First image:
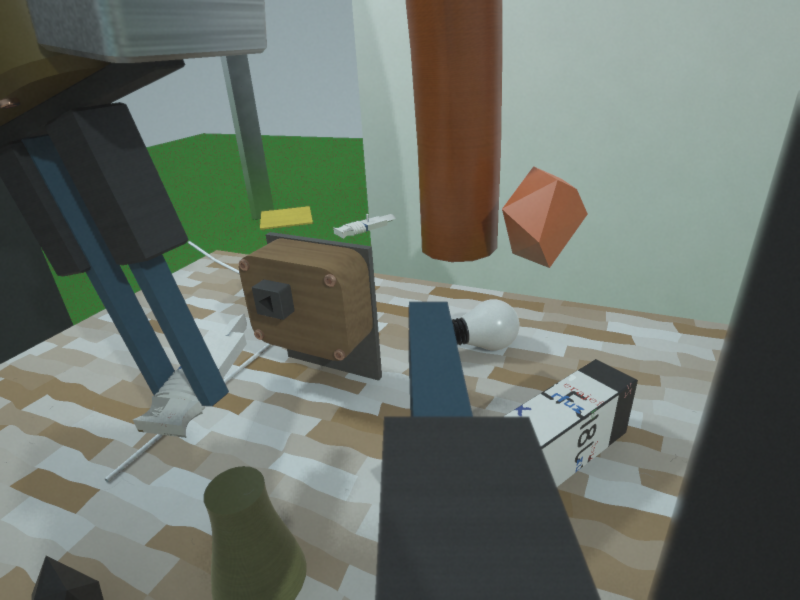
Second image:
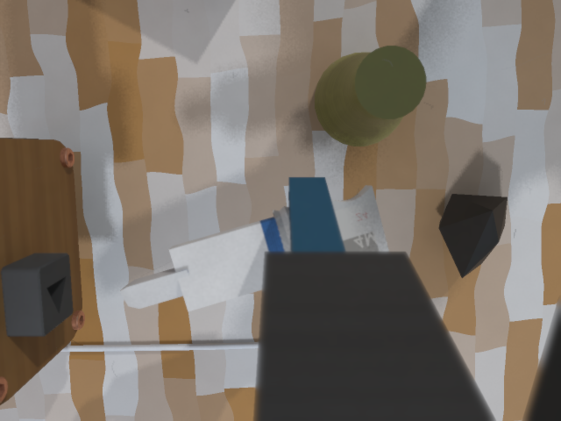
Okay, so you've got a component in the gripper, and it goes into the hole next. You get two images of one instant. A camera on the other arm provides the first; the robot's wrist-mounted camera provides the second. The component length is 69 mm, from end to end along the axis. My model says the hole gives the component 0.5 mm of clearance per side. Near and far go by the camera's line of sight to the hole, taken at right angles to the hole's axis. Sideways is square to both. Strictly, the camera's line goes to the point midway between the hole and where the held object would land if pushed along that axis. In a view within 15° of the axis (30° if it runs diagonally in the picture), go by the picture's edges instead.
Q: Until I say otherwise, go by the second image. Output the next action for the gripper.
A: Tilt the component's back end 16° down in the image, pivoting on its tip. Twist it 3° counterclockwise, as seen from its back end. Shift the component 1 mm away from the camera. Then push it straight in.
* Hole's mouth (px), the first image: (267, 303)
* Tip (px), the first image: (242, 317)
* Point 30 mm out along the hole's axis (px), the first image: (224, 333)
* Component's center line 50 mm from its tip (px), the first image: (186, 392)
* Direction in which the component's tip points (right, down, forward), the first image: [0.17, -0.55, 0.82]
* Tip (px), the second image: (124, 294)
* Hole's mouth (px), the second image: (57, 292)
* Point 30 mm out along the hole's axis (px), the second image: (173, 292)
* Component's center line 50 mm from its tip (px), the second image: (310, 240)
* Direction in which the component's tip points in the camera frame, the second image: [-0.96, 0.28, -0.05]
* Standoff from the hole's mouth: 18 mm
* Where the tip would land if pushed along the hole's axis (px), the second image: (54, 294)
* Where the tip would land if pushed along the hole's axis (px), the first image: (266, 300)
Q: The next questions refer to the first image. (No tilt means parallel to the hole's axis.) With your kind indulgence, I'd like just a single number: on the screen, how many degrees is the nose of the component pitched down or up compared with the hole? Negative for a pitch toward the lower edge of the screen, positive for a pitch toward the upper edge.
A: +13°
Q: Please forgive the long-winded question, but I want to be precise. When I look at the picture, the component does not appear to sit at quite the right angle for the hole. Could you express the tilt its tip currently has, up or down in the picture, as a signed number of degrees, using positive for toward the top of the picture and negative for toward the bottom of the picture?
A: +13°
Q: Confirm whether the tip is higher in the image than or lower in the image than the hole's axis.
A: Higher
